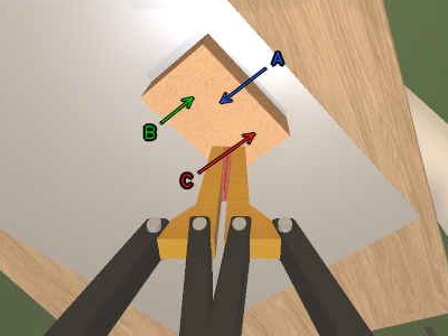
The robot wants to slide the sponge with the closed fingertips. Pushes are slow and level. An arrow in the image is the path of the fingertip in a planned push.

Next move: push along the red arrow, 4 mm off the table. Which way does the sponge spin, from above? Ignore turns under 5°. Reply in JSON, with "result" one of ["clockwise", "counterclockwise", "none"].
{"result": "counterclockwise"}
